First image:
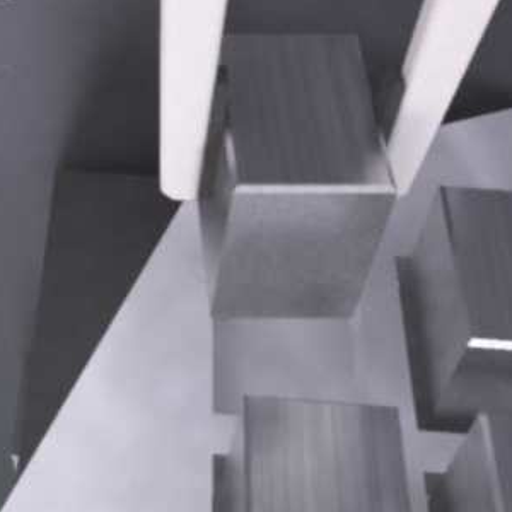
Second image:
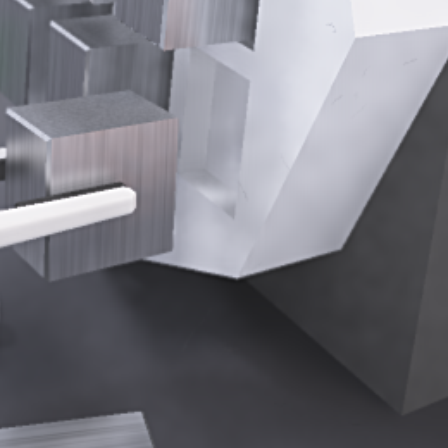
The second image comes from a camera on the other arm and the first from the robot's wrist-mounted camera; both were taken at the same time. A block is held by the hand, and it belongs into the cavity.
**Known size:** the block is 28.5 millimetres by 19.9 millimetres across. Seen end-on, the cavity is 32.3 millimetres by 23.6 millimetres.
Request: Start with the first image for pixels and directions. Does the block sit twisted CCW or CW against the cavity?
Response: It sits twisted 5° CCW.

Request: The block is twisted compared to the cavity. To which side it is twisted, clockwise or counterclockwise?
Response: Counterclockwise

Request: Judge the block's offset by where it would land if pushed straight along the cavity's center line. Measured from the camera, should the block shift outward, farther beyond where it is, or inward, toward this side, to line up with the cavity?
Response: Inward

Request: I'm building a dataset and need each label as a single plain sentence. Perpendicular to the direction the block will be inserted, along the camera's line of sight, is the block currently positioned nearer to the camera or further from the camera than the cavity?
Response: It is positioned further from the camera.

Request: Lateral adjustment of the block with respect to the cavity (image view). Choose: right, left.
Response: Right

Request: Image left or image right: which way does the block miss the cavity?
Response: Image left

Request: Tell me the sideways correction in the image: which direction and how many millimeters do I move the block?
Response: Right, 6 mm
